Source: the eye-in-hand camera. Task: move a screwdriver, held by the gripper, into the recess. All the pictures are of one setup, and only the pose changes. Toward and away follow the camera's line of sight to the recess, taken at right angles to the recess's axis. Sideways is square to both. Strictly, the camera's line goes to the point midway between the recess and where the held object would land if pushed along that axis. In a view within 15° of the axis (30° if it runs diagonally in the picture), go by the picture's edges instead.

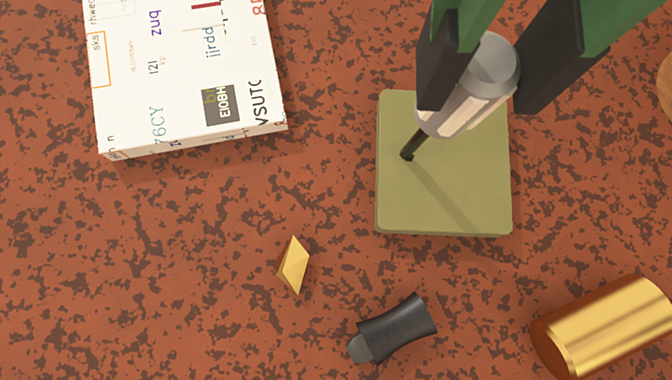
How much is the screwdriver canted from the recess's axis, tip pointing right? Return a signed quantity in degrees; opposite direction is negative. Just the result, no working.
-4

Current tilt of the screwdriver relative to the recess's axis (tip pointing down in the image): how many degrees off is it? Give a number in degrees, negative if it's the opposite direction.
-1

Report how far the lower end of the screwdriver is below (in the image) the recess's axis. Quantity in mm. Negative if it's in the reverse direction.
-0.6

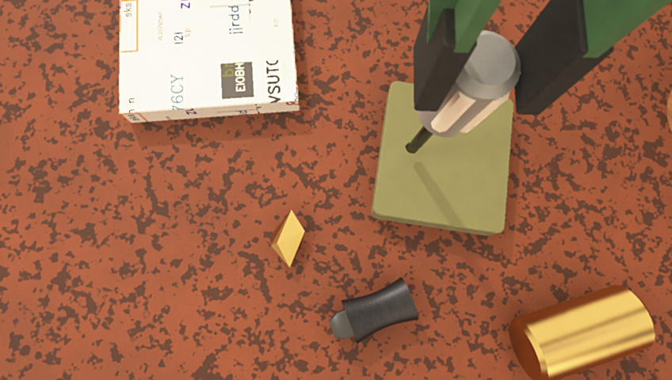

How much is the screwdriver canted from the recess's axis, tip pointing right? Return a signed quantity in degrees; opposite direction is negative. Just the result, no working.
-3

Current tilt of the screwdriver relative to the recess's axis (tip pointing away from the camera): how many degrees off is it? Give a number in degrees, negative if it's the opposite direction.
1

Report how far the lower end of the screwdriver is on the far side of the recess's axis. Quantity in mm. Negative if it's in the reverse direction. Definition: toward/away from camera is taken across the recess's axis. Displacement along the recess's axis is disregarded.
-3.0

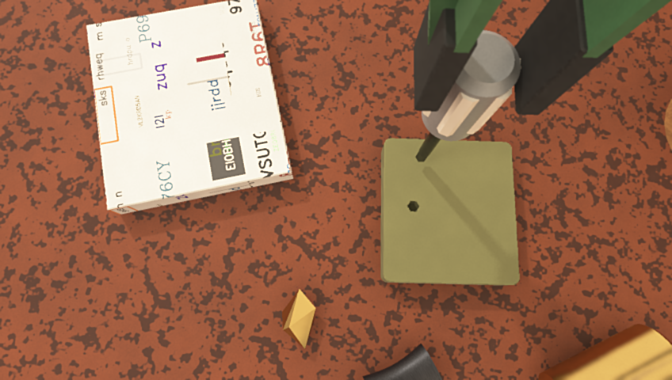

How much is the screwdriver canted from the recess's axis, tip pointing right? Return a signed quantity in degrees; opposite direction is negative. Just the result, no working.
0

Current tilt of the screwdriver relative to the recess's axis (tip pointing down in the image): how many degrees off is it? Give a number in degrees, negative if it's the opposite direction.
0

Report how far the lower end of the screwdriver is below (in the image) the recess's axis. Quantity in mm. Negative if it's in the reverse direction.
-24.0

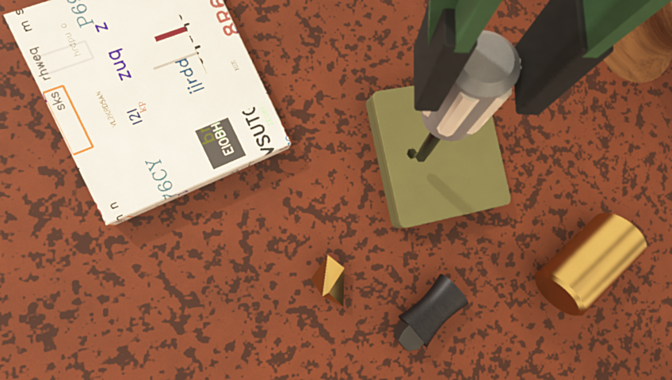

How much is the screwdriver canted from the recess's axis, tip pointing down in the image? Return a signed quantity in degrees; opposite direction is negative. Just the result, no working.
12

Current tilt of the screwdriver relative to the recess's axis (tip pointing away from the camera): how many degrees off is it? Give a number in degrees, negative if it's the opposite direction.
8

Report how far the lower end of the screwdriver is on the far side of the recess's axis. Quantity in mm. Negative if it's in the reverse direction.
-2.1

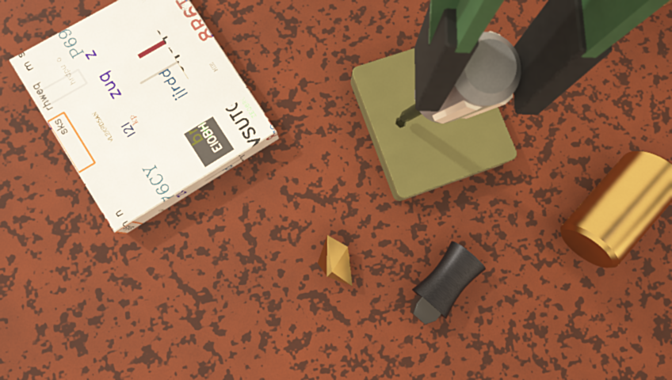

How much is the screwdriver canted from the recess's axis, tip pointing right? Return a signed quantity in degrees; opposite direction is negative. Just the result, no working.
-3

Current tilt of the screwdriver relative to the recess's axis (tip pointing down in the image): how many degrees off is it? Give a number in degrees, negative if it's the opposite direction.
-9

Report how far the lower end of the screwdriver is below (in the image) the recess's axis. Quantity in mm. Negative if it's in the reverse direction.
-1.0

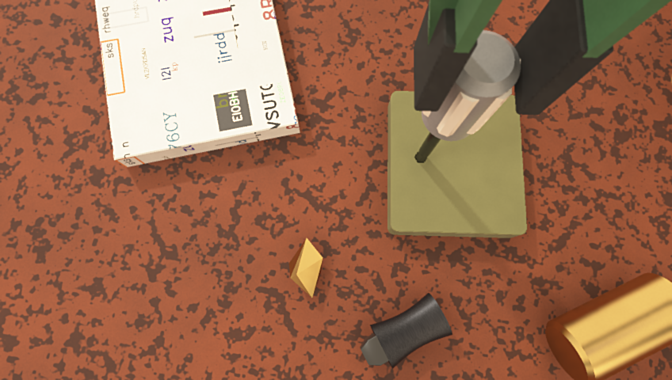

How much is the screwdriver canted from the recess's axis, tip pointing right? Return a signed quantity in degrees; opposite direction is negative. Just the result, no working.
0

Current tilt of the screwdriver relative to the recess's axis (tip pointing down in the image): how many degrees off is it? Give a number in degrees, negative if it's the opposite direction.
0

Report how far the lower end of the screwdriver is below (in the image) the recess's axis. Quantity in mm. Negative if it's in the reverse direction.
0.0

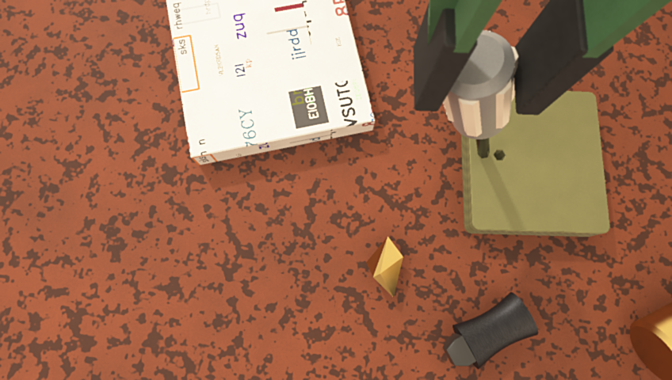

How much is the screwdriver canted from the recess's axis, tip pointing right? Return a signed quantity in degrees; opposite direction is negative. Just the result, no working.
20

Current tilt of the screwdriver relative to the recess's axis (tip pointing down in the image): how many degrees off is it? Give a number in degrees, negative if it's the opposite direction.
-1

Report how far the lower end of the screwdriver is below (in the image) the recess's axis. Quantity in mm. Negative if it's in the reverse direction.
-0.4

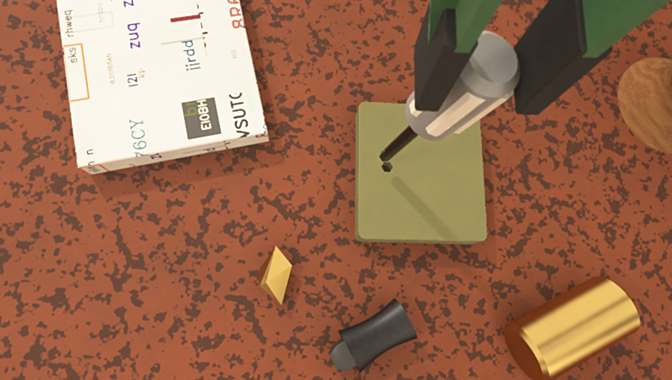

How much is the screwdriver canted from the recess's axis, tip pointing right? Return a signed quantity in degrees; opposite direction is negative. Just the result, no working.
-7

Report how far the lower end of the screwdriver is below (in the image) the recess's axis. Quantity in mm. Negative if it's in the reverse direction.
-2.1
